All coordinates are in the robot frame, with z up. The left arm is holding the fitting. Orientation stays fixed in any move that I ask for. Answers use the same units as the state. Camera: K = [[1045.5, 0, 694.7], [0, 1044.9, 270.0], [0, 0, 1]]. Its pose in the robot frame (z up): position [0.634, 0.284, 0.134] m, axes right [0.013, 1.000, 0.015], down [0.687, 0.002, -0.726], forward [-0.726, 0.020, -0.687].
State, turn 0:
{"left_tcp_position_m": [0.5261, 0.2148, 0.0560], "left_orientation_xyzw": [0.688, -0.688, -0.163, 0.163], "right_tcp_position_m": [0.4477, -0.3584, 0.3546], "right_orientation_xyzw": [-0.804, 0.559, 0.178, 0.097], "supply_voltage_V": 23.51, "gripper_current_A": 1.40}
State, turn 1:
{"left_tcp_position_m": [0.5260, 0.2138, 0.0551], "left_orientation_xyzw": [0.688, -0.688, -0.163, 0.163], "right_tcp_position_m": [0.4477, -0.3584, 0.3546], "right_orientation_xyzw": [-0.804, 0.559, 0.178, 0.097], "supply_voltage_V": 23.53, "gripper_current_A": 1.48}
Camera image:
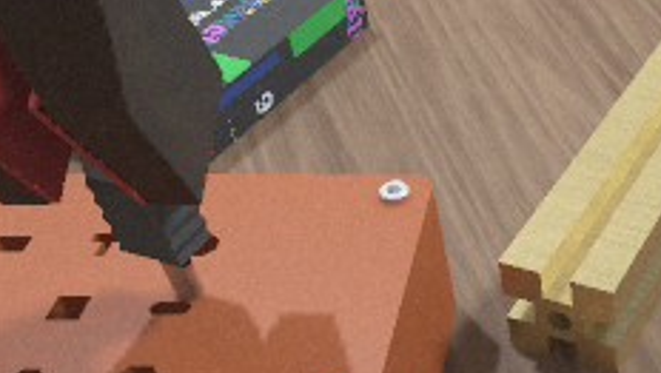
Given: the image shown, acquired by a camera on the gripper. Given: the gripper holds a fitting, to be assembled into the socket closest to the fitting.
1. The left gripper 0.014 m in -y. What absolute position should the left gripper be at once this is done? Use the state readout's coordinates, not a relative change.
[0.5260, 0.1998, 0.0551]
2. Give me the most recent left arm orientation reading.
[0.688, -0.688, -0.163, 0.163]
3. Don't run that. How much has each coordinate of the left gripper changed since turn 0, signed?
[-0.0001, -0.0010, -0.0009]
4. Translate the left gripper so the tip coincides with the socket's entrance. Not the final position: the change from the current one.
[0.0029, -0.0020, -0.0002]
